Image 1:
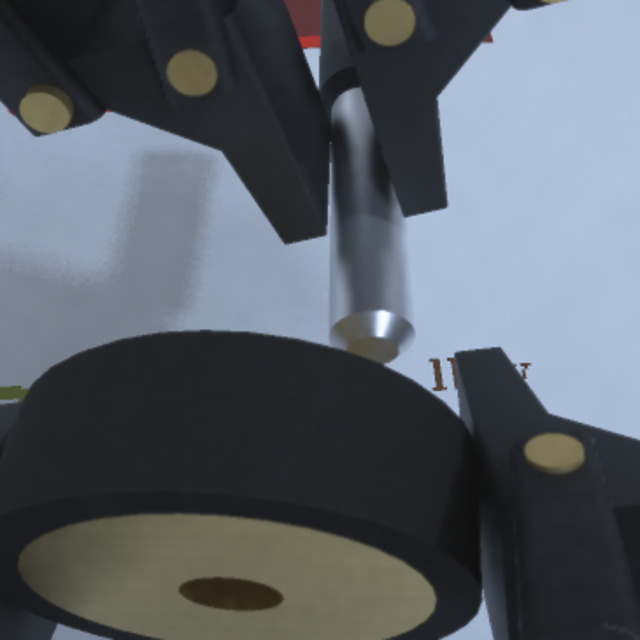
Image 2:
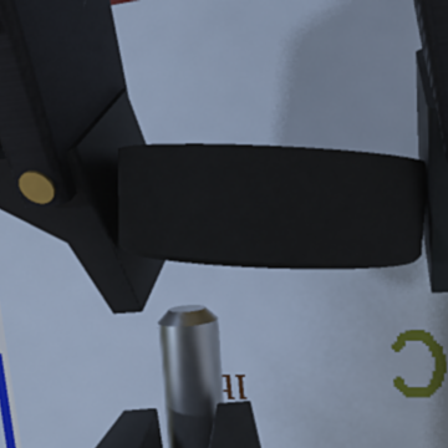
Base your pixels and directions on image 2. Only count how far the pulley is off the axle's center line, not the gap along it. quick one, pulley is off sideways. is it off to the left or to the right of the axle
to the right
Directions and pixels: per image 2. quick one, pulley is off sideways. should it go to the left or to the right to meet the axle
to the left
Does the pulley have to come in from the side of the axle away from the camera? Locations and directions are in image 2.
Yes
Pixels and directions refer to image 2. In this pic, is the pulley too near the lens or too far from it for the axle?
Too far
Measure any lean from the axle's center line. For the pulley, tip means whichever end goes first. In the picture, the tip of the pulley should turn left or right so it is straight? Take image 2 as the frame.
right
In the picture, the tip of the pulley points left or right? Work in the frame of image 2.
left
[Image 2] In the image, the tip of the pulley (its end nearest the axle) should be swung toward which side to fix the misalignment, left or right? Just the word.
right
